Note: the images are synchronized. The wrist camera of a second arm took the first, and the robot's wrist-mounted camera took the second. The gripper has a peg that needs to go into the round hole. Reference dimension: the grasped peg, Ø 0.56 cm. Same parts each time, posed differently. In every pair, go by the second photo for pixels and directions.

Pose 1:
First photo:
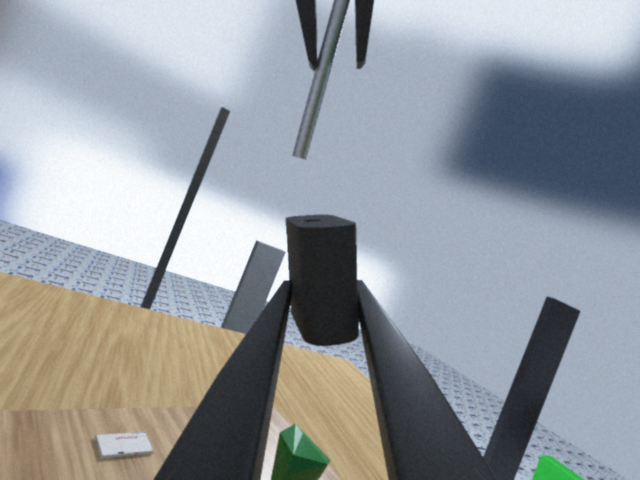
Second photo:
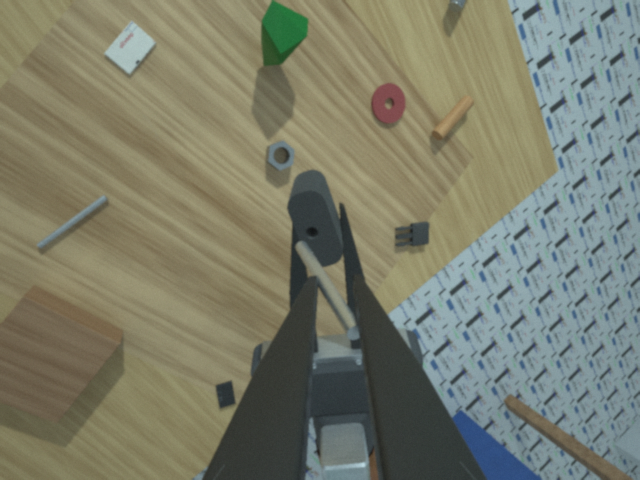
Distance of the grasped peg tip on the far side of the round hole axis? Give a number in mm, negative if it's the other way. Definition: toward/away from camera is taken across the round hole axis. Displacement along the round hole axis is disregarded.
-3.0
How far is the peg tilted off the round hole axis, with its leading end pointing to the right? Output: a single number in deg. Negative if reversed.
-18

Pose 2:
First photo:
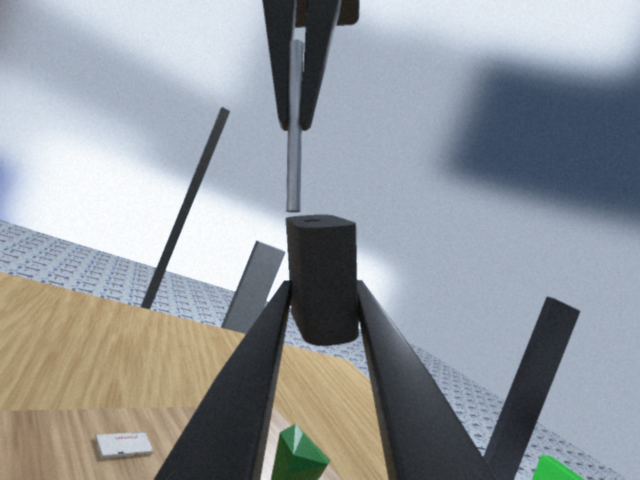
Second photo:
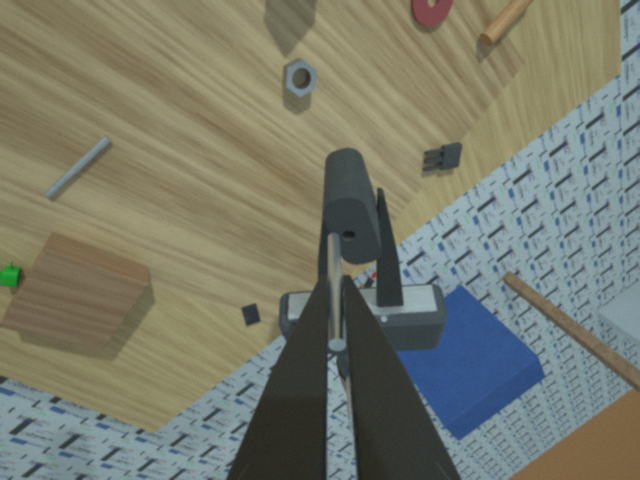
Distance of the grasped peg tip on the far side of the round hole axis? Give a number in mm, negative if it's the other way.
-1.9
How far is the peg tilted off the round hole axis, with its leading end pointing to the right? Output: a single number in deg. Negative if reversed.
-2

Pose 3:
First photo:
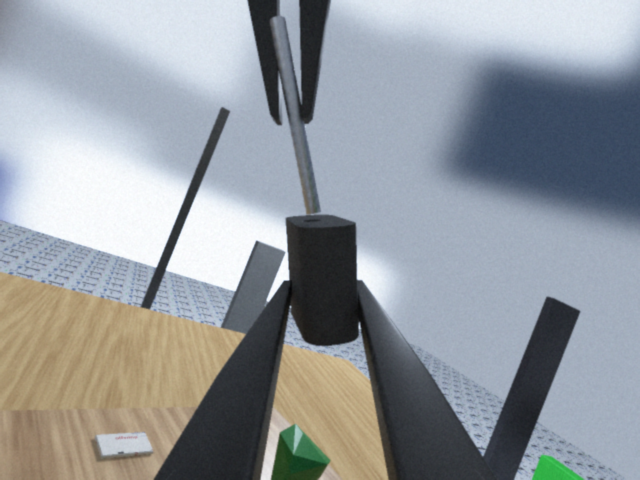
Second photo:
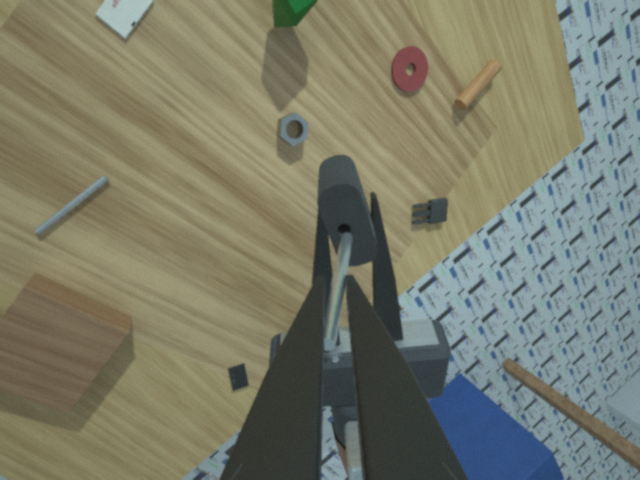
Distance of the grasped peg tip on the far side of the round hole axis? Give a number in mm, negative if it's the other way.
2.7
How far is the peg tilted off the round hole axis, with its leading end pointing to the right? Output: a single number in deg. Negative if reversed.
8

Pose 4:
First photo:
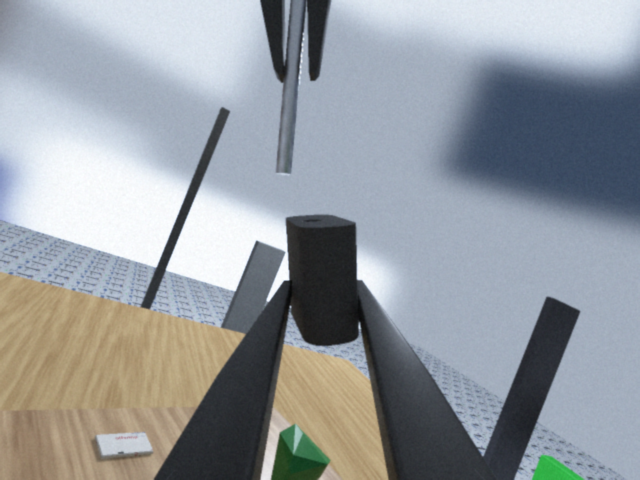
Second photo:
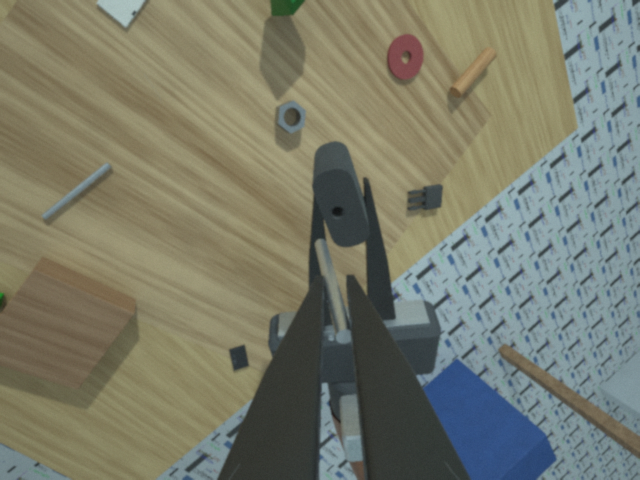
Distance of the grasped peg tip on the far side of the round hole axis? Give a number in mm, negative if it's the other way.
7.3
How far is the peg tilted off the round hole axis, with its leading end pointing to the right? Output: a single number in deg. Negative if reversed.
-7

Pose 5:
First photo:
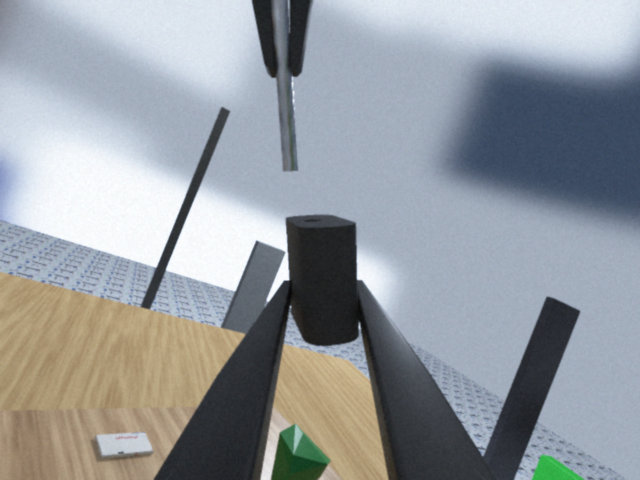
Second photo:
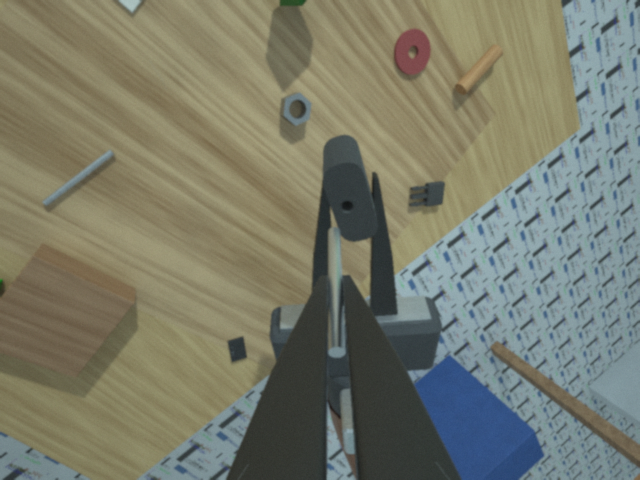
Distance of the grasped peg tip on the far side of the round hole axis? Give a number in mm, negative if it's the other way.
2.8
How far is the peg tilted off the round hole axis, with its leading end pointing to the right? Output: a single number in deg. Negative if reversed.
0

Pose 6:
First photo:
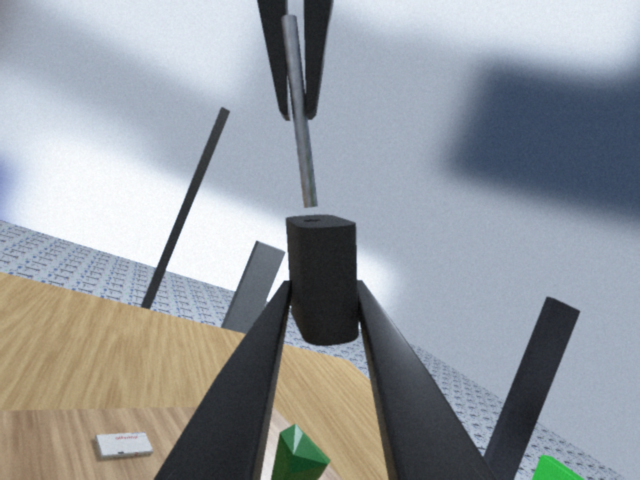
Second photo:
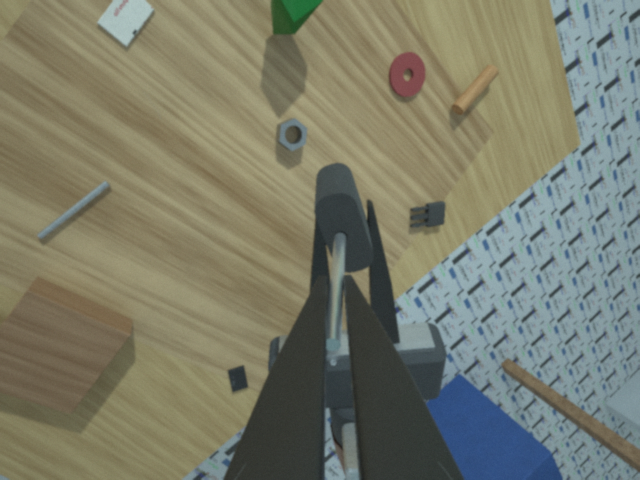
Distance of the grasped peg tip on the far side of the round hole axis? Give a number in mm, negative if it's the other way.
-2.8
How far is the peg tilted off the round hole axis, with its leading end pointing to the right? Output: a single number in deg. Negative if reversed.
4
